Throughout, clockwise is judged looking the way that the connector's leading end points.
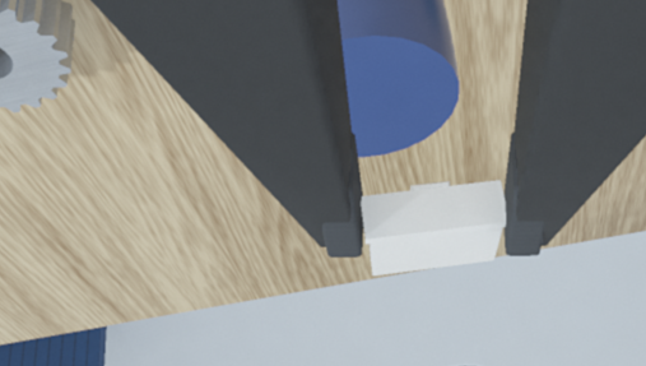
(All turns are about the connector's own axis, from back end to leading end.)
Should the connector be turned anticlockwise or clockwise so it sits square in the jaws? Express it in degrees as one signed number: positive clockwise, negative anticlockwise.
8

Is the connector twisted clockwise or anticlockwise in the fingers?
anticlockwise
